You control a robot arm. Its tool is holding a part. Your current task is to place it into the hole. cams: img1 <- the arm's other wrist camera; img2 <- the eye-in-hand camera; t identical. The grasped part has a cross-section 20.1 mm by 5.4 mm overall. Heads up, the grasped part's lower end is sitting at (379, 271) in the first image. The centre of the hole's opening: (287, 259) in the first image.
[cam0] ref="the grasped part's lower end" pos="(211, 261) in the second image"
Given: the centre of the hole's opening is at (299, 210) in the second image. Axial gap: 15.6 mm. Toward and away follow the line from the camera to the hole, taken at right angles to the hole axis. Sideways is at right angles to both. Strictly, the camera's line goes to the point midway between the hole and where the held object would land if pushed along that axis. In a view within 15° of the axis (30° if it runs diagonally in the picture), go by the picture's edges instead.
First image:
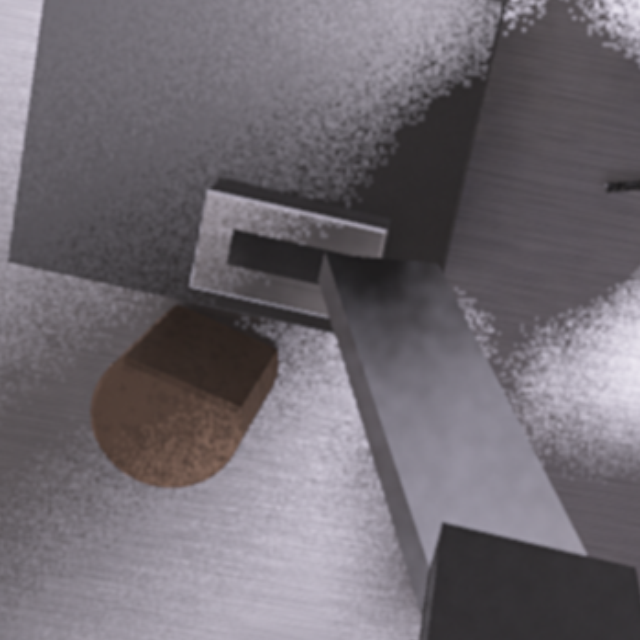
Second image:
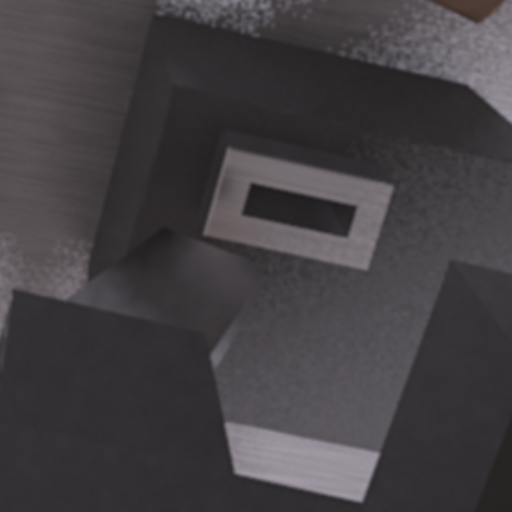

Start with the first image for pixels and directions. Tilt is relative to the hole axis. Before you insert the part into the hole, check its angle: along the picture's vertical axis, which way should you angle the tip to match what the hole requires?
Down
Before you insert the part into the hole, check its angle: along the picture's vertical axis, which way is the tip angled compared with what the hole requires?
Up
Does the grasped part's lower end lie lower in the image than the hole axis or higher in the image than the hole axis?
Higher
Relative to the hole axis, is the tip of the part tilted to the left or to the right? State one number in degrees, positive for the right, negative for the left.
-19
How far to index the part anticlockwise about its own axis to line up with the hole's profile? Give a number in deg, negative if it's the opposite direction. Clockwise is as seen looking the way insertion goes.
1
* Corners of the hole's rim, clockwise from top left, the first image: (232, 228), (348, 254), (340, 290), (226, 264)
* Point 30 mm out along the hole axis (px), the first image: (245, 310)
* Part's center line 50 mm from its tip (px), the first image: (459, 467)
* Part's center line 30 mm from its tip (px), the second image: (172, 302)
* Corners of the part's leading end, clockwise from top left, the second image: (163, 226), (268, 267), (260, 296), (155, 255)
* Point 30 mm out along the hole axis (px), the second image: (337, 291)
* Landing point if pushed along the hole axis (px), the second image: (201, 221)
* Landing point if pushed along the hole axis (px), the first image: (389, 247)
